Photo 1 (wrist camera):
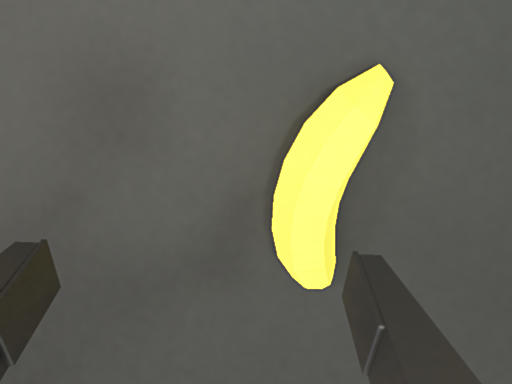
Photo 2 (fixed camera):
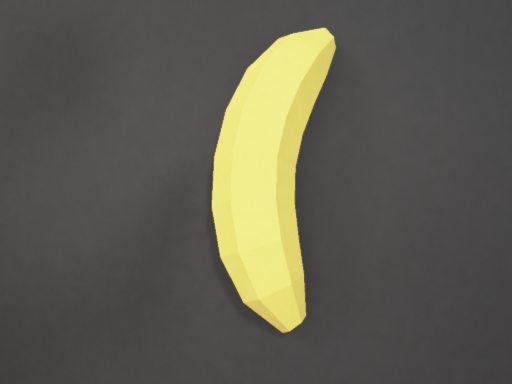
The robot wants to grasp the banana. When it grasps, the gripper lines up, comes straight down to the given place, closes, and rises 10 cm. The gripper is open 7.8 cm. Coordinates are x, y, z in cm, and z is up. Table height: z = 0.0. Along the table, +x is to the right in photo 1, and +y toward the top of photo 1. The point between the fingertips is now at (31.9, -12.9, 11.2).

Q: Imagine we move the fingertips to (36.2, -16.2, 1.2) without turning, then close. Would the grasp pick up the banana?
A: Yes

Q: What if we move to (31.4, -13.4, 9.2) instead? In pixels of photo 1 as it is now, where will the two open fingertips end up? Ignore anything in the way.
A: (70, 230) and (315, 239)

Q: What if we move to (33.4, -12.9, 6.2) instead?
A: (151, 173) and (355, 182)

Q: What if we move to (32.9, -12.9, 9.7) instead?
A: (110, 229) and (367, 239)

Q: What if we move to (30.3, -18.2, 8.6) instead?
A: (80, 319) and (275, 324)

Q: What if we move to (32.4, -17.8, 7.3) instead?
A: (140, 287) and (324, 293)

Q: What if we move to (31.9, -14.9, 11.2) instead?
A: (70, 315) and (334, 323)
